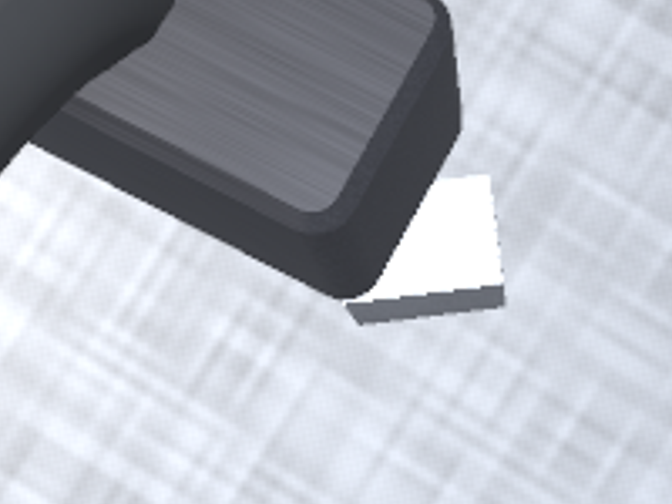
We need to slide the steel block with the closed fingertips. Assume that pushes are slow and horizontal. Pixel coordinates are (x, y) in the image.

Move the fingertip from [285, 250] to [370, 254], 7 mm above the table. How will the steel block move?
It slides along with almost no turn.
